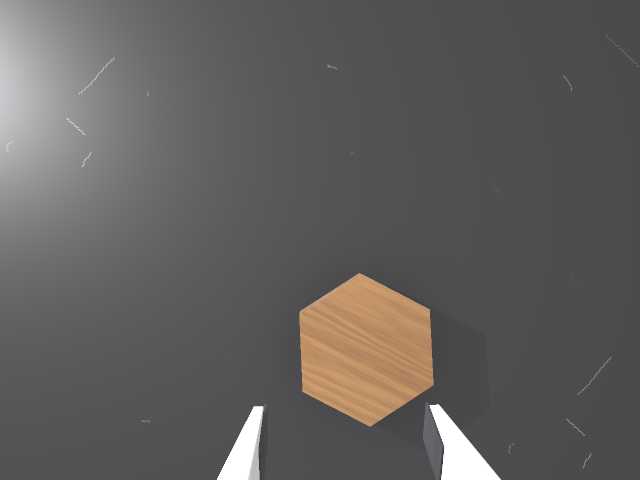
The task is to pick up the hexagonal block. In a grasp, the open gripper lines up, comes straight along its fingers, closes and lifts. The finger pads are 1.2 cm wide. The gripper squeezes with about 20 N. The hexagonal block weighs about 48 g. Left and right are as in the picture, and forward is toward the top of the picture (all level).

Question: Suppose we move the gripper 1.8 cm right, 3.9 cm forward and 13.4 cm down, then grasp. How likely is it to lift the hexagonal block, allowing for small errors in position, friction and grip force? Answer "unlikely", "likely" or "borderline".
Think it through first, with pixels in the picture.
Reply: Open fingertips: (322, 266) and (401, 266)
Their height above the table: 0.9 cm
Way in: clear.
The fingers overlap it by 1.4 cm from their tips.
They meet a corner or a slope.
That's too steep for friction to hold.
Answer: unlikely

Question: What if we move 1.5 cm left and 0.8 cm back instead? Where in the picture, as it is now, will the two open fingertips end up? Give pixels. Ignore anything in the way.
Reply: (211, 453) and (368, 451)

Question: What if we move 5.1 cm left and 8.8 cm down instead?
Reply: (169, 356) and (265, 356)

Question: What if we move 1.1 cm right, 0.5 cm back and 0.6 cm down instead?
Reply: (309, 433) and (458, 431)
